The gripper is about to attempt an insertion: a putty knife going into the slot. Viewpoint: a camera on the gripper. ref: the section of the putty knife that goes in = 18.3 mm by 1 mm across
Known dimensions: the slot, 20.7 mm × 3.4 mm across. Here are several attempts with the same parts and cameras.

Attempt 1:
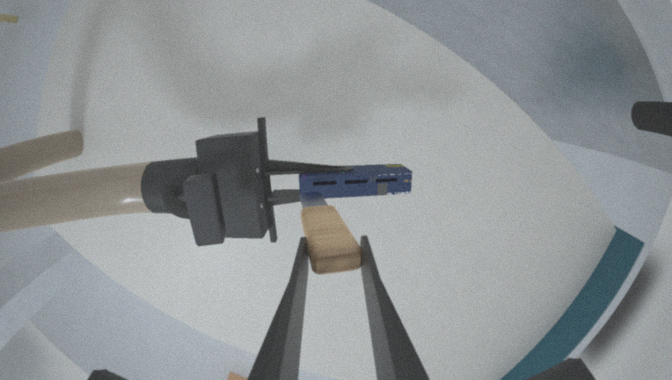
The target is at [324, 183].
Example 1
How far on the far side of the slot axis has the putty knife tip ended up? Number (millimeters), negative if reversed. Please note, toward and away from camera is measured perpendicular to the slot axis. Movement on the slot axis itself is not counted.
5.6
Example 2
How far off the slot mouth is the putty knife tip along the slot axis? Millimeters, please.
Can't tell exactly from this far: probably 0 to 14 mm. A closer look would settle it.

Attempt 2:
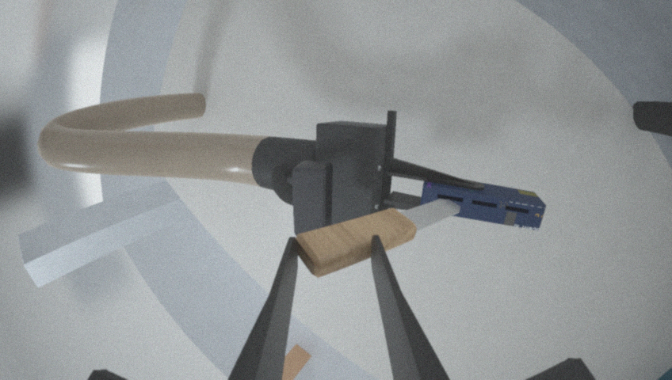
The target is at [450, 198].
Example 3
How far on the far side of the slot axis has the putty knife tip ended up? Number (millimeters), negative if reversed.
1.2
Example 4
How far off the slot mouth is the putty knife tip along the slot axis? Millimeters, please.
8.7 mm
